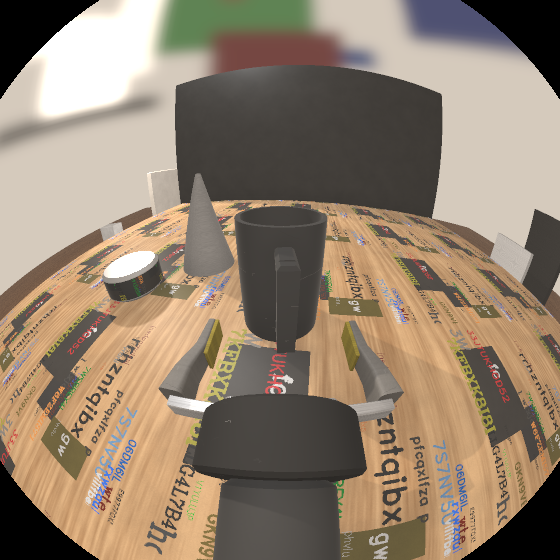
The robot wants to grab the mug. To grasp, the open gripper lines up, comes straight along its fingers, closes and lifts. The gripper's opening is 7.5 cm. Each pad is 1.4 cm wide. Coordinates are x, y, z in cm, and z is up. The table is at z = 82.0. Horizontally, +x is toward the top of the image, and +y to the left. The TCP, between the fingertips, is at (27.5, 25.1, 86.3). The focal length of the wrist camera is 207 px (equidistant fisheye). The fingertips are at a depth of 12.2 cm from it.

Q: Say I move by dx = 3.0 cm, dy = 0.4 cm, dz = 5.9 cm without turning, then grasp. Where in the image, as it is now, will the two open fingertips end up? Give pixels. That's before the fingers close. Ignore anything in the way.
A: (214, 218) and (339, 219)

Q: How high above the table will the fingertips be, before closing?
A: 10.2 cm

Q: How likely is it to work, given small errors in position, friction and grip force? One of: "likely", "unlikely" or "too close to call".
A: unlikely

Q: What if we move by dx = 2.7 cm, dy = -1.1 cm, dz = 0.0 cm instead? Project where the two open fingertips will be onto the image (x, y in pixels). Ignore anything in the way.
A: (243, 302) and (348, 302)

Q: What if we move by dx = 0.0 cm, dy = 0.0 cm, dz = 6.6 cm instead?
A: (201, 220) and (365, 222)
